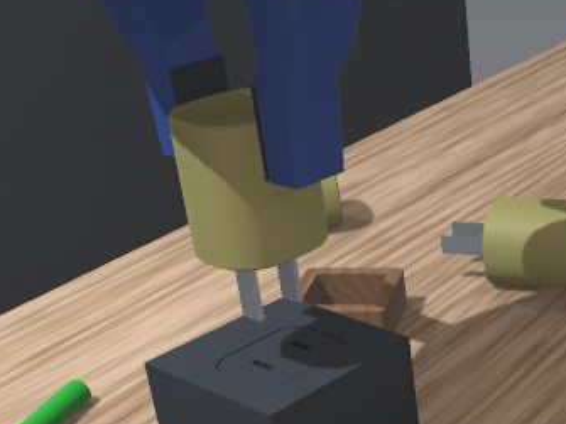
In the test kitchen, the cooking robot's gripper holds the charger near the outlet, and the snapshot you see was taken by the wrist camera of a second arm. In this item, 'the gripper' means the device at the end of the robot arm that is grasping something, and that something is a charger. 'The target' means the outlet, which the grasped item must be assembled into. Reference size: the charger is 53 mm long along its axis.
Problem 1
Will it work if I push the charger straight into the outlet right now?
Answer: Yes. It's lined up and straight, so push it straight in.
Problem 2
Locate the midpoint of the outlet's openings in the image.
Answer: [281, 355]
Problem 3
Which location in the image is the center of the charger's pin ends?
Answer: [273, 309]
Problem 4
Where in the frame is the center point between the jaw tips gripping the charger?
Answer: [251, 161]
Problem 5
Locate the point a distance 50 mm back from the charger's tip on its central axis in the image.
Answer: [241, 117]
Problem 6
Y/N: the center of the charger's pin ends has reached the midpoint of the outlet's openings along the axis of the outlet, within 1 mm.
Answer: No
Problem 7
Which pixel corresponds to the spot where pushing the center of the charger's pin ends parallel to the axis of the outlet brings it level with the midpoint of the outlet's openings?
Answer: [281, 355]
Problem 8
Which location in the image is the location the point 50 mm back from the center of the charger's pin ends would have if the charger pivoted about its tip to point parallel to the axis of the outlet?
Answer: [241, 117]
